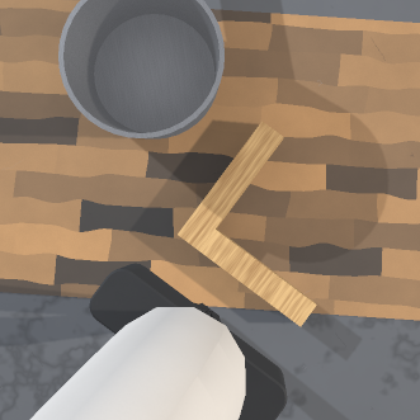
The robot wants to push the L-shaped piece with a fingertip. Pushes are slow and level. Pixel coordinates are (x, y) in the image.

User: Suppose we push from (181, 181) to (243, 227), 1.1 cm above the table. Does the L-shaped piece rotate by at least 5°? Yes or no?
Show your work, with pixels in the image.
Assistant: In the image, it goes mostly right.
The center of mass is at (243, 228).
The push's line passes through the center of mass.
Pushing right, through the center of mass, slides it with almost no turn.
Answer: No
